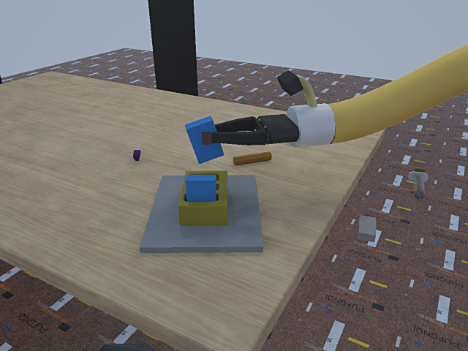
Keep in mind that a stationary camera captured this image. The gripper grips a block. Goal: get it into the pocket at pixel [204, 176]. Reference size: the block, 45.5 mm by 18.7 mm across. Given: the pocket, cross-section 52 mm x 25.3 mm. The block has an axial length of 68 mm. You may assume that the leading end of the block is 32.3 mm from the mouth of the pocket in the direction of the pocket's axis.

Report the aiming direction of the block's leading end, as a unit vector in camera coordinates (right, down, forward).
[0.25, 0.78, 0.57]

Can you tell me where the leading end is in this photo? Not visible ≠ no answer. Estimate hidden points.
(210, 157)

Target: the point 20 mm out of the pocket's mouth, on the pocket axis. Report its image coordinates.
(203, 166)

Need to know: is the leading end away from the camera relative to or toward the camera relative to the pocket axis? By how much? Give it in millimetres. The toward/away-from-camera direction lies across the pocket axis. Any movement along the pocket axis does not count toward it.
Can't tell exactly from this view: somewhere between 1.0 mm away and 17.0 mm away. I'd look again from closer, or from another side.

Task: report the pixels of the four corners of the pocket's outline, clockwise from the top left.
(189, 173), (219, 173), (219, 180), (188, 180)

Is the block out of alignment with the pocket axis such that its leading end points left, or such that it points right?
right

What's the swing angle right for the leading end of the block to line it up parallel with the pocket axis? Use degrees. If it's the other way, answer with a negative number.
-15

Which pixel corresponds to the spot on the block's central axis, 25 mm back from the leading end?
(206, 144)

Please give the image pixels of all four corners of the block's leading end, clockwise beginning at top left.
(197, 159), (222, 150), (224, 155), (199, 164)

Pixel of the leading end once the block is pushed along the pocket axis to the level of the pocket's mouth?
(211, 174)

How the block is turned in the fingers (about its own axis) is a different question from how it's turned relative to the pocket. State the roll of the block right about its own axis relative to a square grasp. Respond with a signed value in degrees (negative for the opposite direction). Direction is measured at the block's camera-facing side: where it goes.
-1

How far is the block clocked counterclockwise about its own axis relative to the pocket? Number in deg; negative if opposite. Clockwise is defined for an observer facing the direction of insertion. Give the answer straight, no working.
13

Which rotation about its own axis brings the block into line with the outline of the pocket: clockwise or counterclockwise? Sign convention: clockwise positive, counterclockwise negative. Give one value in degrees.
13

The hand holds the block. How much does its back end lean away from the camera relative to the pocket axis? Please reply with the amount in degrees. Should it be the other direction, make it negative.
-6

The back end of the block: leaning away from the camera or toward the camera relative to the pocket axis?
toward
